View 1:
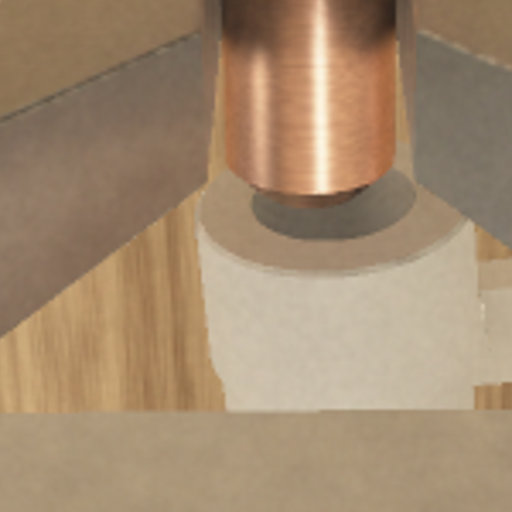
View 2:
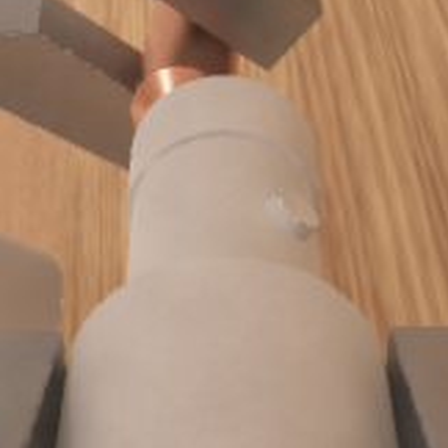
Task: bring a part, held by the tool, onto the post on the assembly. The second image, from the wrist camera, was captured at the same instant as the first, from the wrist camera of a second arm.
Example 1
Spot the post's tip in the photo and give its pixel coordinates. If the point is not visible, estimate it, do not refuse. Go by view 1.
(310, 183)
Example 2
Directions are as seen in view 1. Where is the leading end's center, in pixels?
(333, 197)
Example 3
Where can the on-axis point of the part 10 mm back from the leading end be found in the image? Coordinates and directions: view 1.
(343, 327)
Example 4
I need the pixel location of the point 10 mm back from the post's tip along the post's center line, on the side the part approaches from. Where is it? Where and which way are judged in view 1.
(312, 324)
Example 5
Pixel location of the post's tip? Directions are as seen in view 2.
(180, 123)
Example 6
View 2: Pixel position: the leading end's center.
(223, 157)
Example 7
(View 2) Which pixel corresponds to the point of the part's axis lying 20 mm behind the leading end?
(224, 274)
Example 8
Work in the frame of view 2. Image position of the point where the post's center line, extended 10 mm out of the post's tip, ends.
(171, 177)
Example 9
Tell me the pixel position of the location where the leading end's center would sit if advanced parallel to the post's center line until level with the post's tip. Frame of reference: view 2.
(225, 139)
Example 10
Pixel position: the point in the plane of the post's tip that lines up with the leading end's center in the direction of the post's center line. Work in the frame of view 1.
(332, 150)
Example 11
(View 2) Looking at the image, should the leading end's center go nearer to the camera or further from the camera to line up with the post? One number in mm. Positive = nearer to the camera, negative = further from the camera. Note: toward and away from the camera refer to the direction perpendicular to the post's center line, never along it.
+1.2
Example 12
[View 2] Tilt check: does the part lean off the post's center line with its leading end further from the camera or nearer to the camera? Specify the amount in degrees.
2° further
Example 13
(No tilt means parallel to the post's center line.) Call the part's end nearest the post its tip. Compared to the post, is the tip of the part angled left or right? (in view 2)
Left.
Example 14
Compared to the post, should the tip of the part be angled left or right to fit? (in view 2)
Right.
